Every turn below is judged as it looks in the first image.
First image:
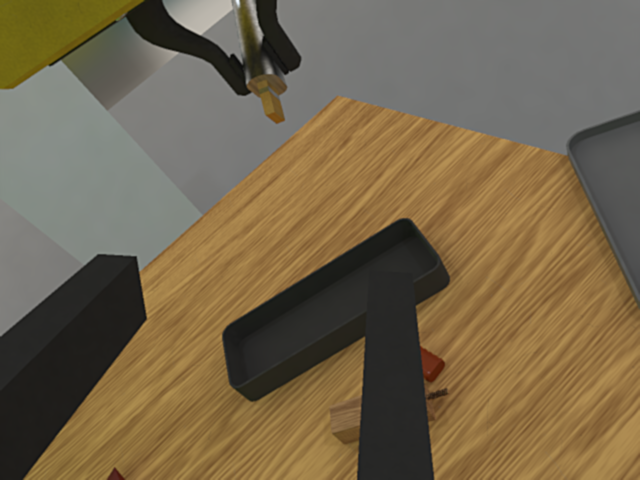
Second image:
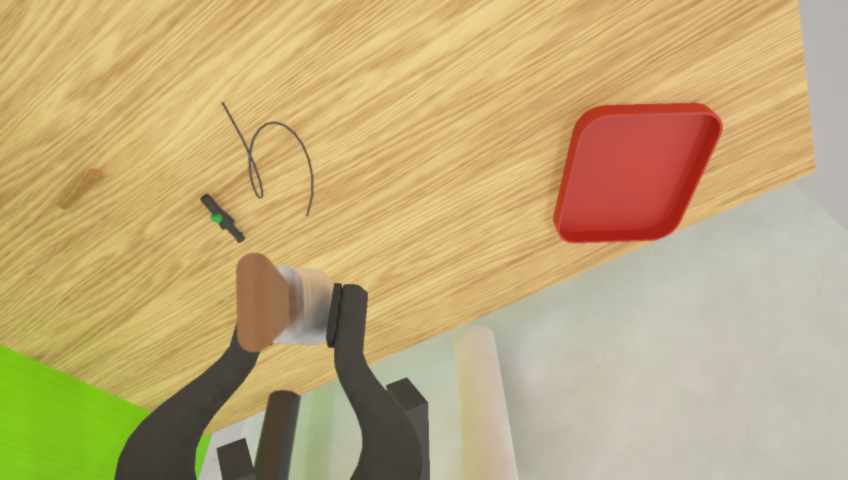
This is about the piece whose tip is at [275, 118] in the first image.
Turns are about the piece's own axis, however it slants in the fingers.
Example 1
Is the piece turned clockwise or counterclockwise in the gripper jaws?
clockwise

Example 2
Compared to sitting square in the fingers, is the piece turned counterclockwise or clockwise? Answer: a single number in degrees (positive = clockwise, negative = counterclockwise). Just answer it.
7
